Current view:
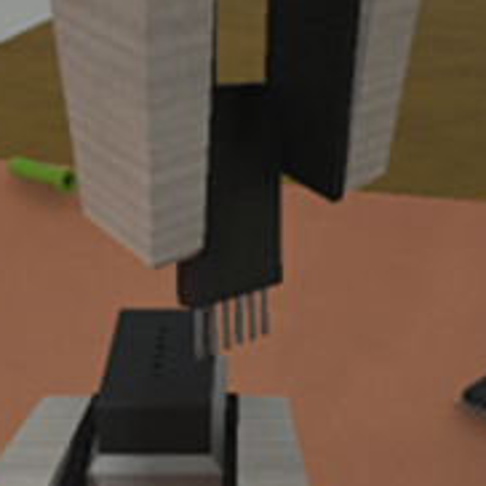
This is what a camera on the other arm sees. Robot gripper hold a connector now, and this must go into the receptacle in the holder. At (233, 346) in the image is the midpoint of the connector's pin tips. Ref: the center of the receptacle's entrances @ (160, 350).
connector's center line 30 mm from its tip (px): (227, 103)
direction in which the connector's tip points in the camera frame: [0.02, 0.97, 0.25]
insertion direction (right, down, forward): [0.00, 0.90, 0.45]
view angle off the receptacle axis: 61°
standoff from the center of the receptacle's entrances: 4 mm
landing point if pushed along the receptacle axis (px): (233, 376)
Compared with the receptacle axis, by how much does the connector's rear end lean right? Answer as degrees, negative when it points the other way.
-1
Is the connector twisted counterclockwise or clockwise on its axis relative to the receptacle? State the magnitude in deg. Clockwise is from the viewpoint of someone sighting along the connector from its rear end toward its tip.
clockwise, 39°
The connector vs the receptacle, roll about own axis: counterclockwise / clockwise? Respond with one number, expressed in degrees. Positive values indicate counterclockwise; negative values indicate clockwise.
-39
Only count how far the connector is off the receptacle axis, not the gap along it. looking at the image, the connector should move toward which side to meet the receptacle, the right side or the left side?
the left side
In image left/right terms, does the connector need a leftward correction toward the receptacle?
Yes
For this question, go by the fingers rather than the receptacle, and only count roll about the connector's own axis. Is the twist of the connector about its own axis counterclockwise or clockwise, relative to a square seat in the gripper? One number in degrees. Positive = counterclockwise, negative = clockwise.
14
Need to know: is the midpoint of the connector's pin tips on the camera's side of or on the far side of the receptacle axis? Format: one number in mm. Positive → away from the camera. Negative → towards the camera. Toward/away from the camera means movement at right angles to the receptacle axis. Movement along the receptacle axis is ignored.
-7
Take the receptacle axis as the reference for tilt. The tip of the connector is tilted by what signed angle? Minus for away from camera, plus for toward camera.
+12°
